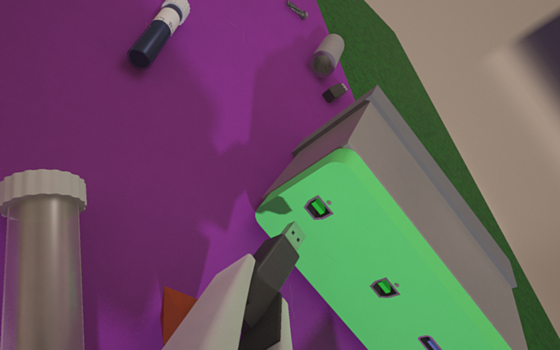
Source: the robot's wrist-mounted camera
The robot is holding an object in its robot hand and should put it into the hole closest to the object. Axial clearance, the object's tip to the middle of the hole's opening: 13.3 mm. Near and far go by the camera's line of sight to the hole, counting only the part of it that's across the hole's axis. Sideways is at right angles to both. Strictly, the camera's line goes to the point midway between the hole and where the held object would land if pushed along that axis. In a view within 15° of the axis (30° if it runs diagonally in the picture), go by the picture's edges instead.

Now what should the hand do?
Swing the object's rear end 3.4 degrees right, pivoting on its tip. Turn it 3.7 degrees counterclockwise, as seen from its rear end. Move the object 4 mm right and 5 mm to the near side. Then guide it straight in.
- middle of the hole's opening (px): [317, 209]
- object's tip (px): [294, 230]
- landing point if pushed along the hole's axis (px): [304, 213]
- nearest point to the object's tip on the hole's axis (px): [307, 226]
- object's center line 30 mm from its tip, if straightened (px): [264, 283]
